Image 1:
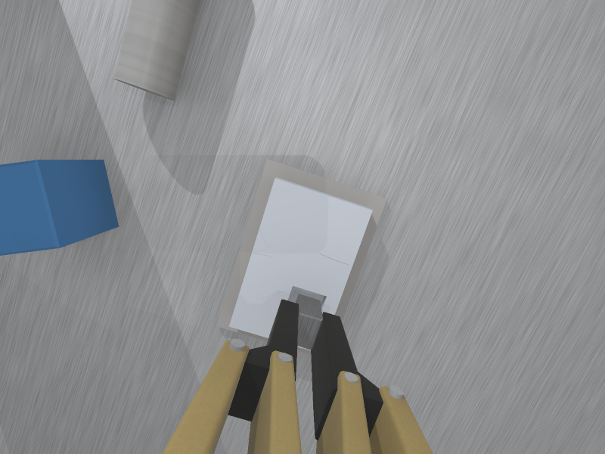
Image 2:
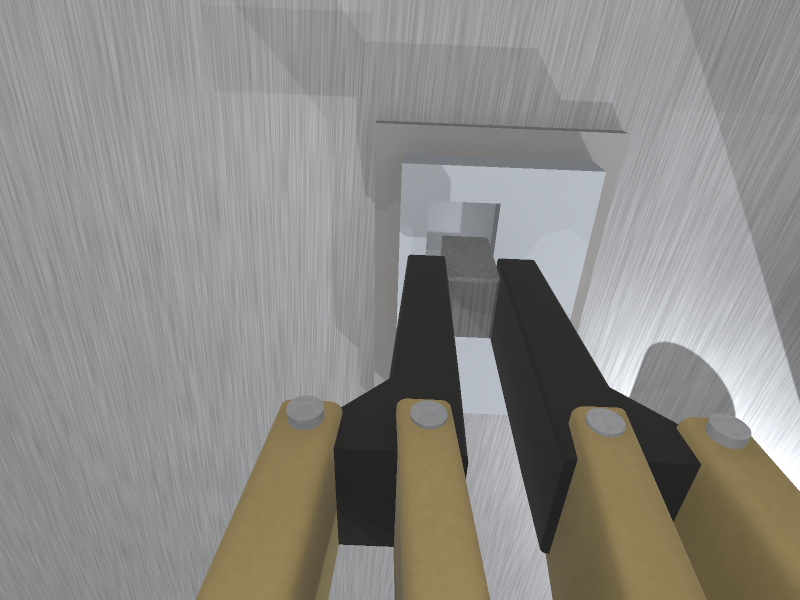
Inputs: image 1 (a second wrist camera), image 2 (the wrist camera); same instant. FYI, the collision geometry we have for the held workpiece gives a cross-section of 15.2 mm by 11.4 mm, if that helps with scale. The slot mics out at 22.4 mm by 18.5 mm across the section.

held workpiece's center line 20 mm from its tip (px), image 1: (305, 327)

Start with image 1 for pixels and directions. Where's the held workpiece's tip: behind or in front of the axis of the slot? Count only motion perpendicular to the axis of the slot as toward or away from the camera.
in front

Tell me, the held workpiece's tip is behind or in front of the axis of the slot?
in front
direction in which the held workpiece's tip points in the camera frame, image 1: [-0.01, -0.18, 0.98]
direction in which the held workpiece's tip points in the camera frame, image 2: [0.03, -0.50, 0.86]
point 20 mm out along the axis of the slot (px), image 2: (467, 275)
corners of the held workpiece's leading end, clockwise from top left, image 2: (444, 237), (484, 238), (477, 286), (440, 285)
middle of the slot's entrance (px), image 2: (460, 242)
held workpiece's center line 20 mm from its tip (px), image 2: (468, 300)
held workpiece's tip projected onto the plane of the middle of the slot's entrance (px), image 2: (459, 252)
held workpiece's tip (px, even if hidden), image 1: (304, 310)
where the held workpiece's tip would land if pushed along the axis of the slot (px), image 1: (304, 305)
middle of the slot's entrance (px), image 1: (303, 310)
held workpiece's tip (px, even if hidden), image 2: (461, 262)
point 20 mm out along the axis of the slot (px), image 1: (302, 327)

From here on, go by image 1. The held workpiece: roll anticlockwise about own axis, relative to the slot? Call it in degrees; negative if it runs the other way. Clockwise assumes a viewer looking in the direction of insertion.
0
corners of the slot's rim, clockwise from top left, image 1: (292, 285), (326, 296), (313, 334), (279, 324)
